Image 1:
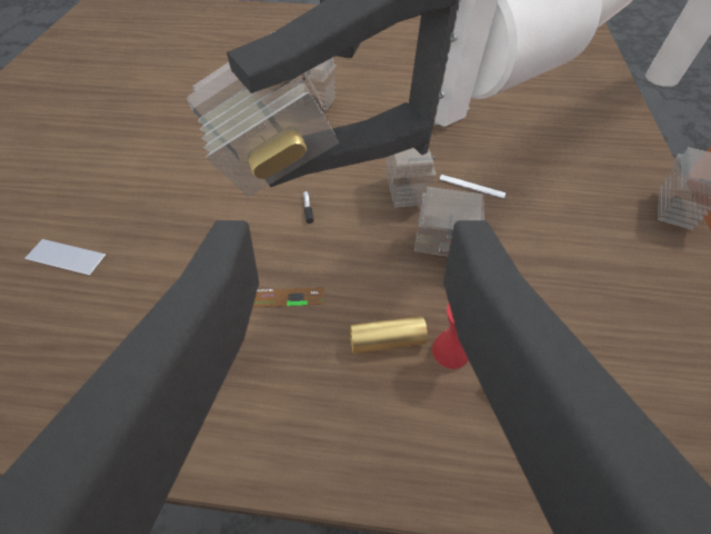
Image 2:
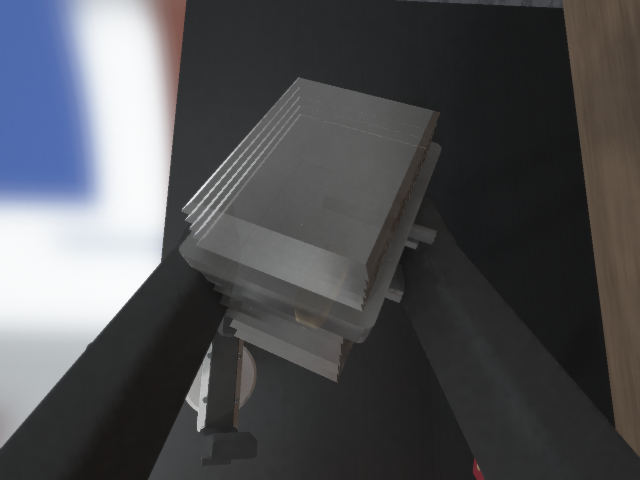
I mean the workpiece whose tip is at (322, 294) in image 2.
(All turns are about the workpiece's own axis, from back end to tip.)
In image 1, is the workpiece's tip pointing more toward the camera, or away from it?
toward

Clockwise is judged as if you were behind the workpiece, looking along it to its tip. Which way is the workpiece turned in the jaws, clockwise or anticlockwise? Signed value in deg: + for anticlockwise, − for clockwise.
-24.2

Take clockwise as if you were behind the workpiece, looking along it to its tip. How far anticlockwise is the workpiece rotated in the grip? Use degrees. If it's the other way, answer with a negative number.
-24.2

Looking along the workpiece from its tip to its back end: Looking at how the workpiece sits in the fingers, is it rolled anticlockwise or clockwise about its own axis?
anticlockwise
